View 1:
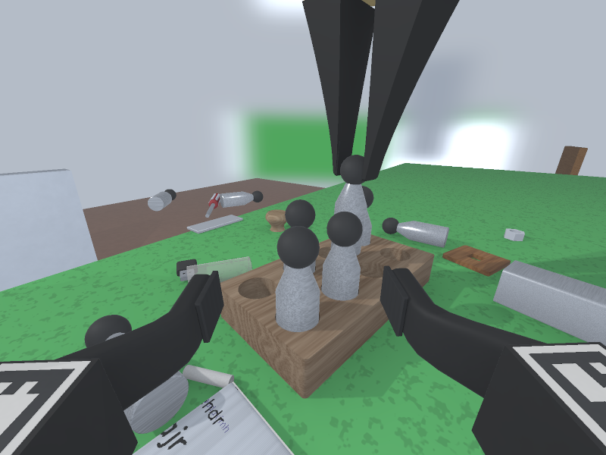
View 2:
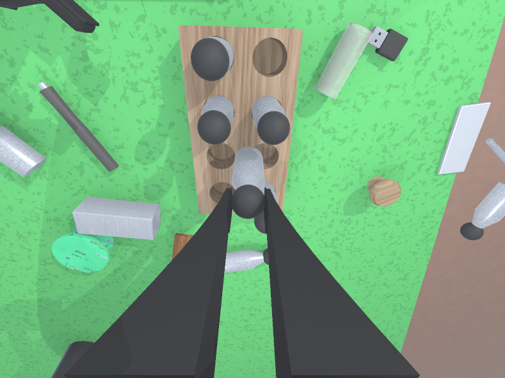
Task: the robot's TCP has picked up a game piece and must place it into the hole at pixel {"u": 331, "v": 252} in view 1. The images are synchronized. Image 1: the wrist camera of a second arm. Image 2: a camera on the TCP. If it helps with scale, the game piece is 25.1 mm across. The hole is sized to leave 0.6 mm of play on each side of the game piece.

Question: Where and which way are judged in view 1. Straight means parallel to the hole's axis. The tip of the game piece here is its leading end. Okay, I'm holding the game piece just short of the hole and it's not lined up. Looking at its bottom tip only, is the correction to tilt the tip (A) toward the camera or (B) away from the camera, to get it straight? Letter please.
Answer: A
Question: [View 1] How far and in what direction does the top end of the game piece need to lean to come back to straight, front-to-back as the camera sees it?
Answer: 2° away from the camera
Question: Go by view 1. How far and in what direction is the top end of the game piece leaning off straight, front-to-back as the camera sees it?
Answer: 2° toward the camera
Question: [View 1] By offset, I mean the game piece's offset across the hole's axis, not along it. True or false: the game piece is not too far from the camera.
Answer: True
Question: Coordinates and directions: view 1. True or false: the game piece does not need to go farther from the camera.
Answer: False
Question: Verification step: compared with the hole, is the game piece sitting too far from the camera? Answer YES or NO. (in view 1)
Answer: NO
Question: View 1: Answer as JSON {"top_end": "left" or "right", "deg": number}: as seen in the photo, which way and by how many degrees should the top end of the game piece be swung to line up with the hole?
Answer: {"top_end": "left", "deg": 2}
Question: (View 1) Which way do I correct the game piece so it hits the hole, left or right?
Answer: left
